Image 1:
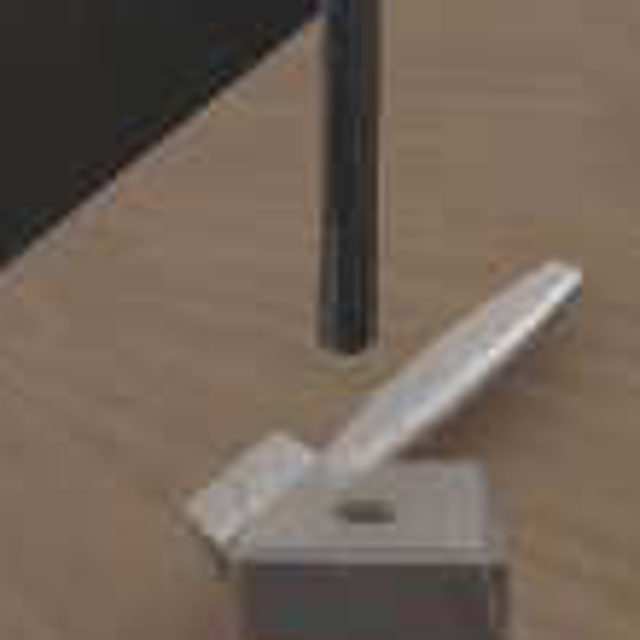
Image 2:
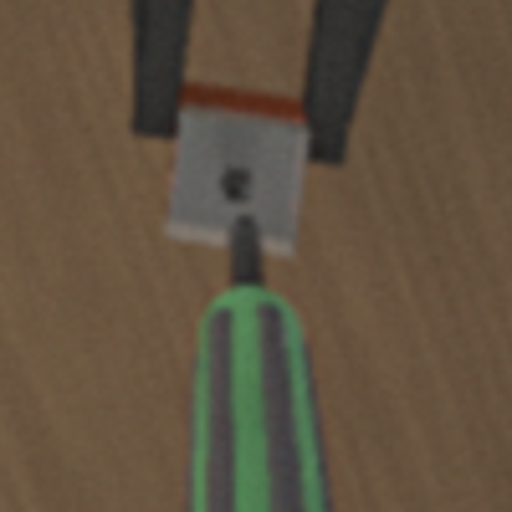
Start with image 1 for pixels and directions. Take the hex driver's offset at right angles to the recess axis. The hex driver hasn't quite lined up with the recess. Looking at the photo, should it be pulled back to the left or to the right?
It should be pulled back to the right.
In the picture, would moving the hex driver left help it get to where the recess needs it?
No
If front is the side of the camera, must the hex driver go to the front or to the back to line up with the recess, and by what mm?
To the front, 2.8 mm.
